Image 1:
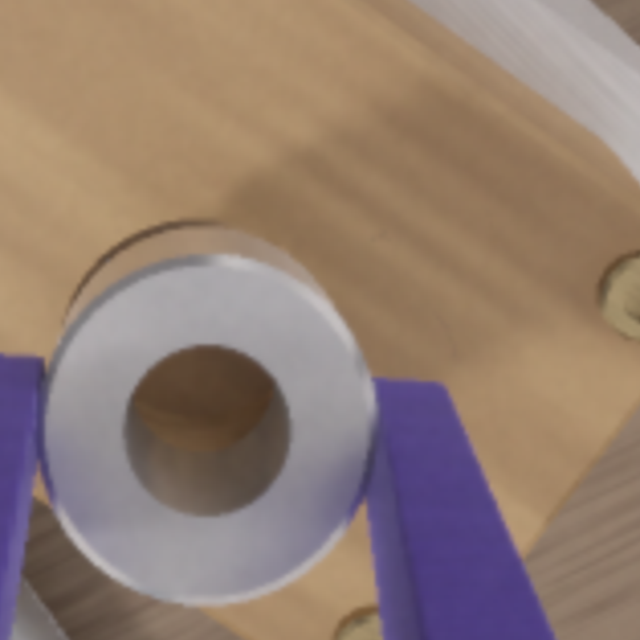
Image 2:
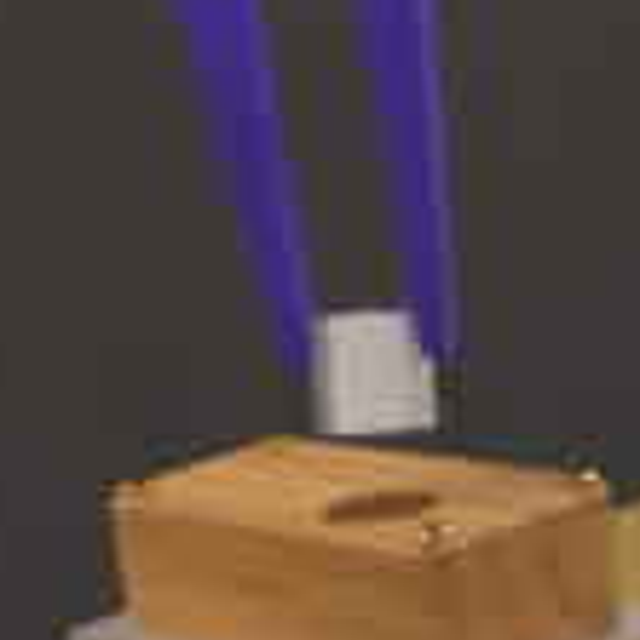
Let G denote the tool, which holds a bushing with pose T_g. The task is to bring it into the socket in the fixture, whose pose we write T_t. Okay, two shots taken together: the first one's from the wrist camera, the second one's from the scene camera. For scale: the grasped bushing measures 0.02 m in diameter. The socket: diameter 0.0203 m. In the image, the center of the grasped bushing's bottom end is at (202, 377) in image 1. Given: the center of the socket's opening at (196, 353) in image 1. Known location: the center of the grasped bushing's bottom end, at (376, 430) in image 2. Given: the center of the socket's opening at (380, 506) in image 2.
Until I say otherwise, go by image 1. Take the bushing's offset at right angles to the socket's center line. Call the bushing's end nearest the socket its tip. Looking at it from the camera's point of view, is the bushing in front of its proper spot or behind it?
front
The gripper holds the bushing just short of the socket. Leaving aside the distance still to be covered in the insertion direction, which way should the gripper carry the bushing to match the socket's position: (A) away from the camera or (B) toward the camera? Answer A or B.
A
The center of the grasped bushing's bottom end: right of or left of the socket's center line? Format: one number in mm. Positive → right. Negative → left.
+0.4
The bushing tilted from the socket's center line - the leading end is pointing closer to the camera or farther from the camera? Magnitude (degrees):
12° farther
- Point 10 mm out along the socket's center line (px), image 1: (197, 403)
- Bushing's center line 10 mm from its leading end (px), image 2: (371, 371)
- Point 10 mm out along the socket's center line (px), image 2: (372, 449)
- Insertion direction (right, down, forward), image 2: [0.14, 0.96, 0.23]
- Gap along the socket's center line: 12.6 mm
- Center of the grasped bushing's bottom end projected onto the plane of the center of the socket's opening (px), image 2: (386, 502)
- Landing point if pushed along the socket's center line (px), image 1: (201, 316)
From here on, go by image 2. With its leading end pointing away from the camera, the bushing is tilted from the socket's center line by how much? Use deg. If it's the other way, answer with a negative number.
-11
